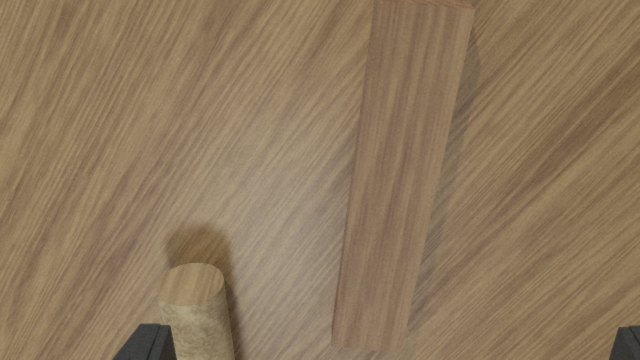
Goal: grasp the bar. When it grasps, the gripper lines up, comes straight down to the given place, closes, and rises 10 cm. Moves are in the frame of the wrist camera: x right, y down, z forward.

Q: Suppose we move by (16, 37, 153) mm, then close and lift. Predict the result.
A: It's held firmly, and lifts cleanly.

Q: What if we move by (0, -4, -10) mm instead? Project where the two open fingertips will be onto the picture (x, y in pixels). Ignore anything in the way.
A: (164, 342) and (634, 344)

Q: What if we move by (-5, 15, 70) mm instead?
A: (213, 337) and (485, 339)

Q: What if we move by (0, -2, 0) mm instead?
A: (176, 340) and (608, 342)

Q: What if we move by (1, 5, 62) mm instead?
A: (228, 309) and (512, 310)
